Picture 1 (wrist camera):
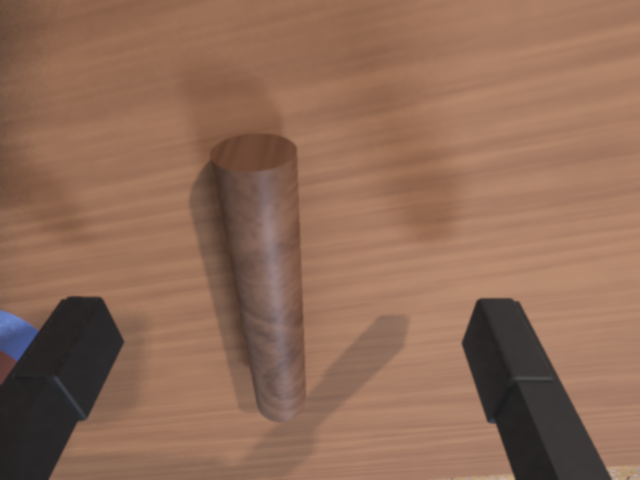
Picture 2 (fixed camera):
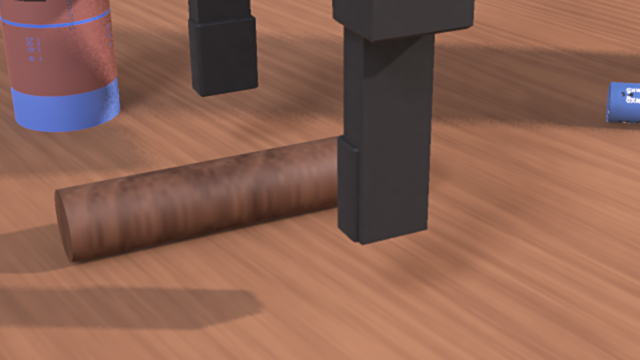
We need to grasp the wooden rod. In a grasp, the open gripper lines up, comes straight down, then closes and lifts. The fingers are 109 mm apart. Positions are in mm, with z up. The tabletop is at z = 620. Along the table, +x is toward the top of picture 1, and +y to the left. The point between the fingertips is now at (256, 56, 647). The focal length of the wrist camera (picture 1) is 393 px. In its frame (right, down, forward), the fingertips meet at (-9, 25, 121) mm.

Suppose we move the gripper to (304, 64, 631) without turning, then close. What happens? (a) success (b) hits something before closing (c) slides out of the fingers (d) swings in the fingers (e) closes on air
a
